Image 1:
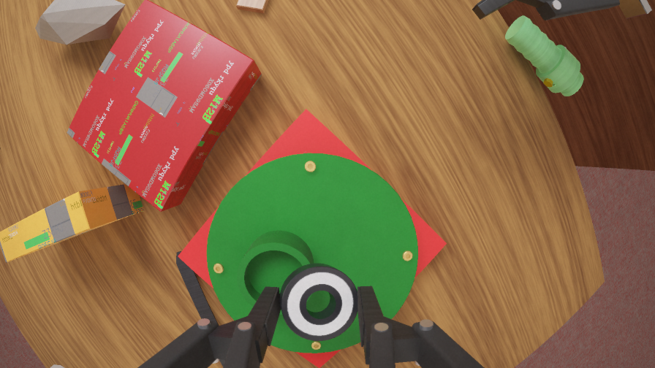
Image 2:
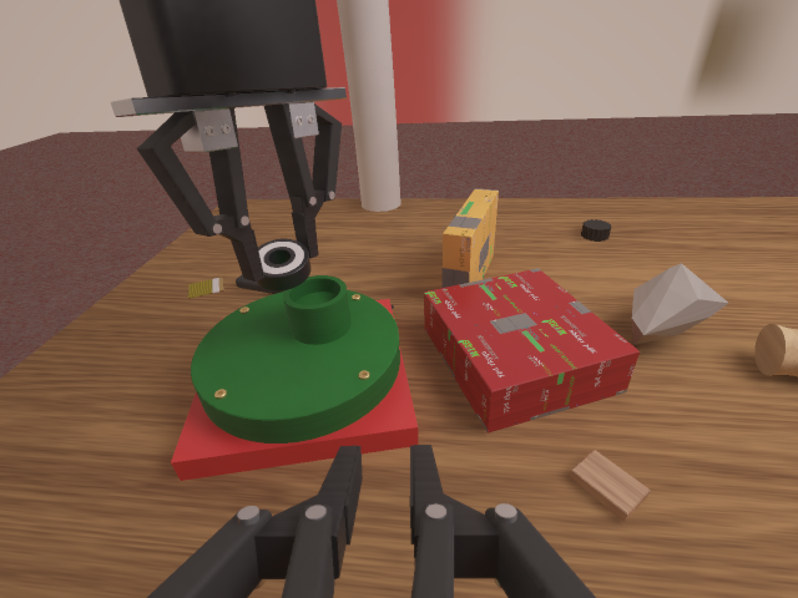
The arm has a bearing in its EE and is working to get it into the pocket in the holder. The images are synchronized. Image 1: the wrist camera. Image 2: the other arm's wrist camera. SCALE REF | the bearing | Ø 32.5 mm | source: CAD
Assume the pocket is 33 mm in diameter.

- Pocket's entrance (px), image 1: (275, 280)
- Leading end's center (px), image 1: (316, 298)
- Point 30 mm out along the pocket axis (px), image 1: (268, 306)
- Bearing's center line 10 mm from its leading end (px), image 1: (320, 304)
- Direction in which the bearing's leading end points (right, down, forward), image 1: [-0.22, 0.13, 0.97]
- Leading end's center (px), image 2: (283, 270)
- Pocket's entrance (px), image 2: (315, 291)
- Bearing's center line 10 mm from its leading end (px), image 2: (279, 258)
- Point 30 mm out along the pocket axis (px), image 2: (307, 249)
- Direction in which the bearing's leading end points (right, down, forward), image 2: [-0.01, 0.67, 0.74]
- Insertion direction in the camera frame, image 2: [0.05, 0.83, 0.55]
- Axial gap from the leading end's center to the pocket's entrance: 25 mm
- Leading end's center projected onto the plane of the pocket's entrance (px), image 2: (291, 306)
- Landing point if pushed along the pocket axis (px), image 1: (314, 278)
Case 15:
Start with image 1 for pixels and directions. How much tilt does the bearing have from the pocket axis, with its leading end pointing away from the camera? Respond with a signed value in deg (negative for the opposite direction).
13
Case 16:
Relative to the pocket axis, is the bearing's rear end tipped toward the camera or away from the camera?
Toward
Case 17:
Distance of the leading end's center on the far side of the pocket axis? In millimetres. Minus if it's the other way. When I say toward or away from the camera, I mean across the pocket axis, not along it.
-4
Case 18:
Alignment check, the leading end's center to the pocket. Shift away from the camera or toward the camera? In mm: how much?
Away, 4 mm
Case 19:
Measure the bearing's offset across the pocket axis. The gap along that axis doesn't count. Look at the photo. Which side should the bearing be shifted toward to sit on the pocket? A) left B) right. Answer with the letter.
A
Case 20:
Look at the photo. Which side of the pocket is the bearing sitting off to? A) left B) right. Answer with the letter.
B
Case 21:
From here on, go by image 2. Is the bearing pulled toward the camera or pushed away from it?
pulled
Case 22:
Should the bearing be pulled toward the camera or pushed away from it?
pushed
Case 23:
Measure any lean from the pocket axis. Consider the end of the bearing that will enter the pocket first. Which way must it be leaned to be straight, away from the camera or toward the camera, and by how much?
Toward the camera, 15°
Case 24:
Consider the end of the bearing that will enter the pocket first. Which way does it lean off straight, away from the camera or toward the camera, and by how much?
Away from the camera, 15°
